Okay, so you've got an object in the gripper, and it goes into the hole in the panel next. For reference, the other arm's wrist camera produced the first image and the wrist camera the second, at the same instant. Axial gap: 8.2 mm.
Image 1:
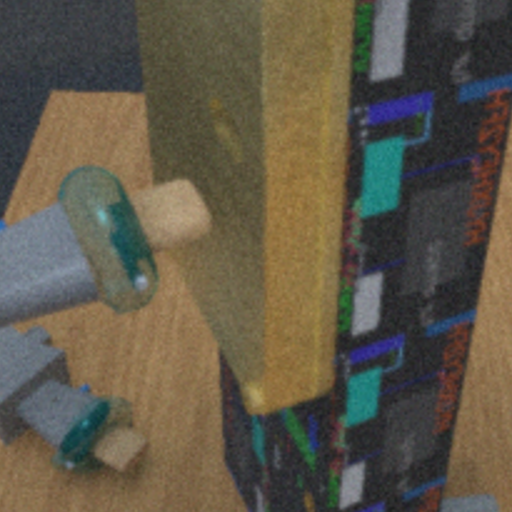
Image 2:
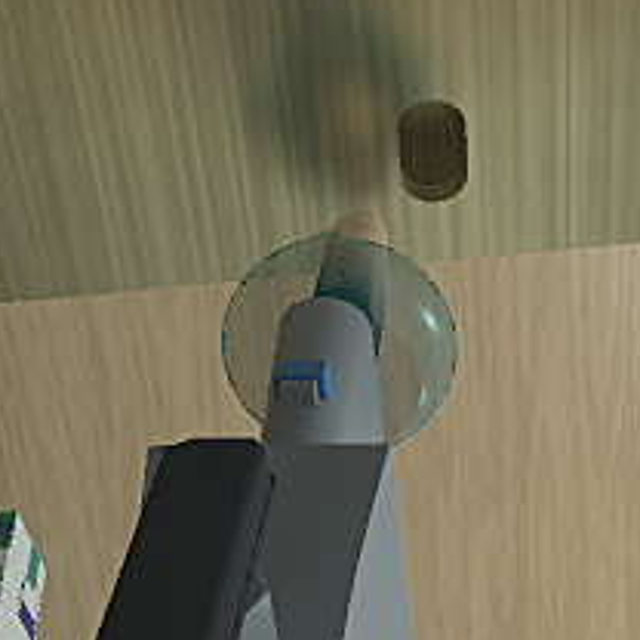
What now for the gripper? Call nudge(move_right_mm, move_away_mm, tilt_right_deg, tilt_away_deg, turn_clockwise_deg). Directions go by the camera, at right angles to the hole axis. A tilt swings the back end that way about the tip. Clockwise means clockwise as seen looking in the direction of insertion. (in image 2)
nudge(8.9, -7.6, 9, 0, 1)

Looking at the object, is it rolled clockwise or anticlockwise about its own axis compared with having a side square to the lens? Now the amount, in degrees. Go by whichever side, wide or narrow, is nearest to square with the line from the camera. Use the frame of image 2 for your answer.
Anticlockwise, 15 degrees
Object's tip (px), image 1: [199, 203]
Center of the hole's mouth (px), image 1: [225, 129]
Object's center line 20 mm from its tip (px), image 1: [89, 246]
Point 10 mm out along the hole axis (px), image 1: [171, 141]
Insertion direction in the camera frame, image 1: [0.88, -0.25, 0.41]
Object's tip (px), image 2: [363, 249]
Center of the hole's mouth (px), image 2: [433, 152]
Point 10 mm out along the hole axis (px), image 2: [438, 201]
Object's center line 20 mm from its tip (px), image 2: [335, 370]
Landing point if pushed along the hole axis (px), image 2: [363, 207]
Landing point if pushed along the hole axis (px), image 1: [242, 192]

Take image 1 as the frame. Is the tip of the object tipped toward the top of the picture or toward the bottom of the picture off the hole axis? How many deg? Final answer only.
Up, 7 degrees
